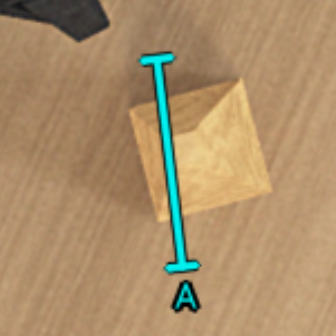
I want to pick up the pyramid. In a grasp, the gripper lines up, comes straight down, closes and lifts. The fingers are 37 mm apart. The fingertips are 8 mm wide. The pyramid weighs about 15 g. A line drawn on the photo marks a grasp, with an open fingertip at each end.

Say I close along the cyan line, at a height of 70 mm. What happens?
The fingers miss it, and close on air.
